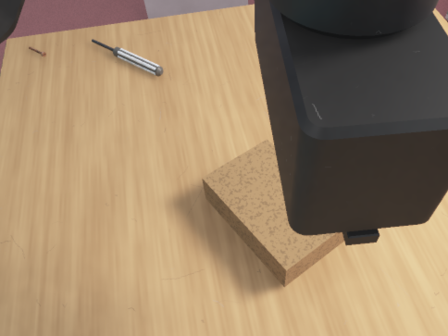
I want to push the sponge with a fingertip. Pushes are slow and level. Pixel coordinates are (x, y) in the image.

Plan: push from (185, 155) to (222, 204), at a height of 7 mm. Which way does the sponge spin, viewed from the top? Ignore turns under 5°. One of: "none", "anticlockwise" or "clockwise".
anticlockwise

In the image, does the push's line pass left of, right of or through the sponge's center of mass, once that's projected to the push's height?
Left of it

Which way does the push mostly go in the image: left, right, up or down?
down
